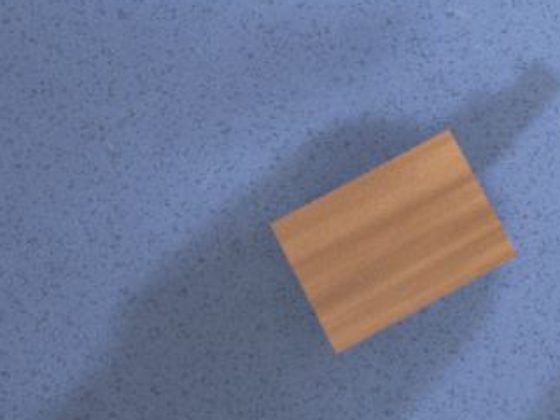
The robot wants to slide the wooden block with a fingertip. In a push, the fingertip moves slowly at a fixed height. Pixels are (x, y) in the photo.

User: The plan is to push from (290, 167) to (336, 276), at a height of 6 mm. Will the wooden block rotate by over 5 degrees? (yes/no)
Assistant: yes
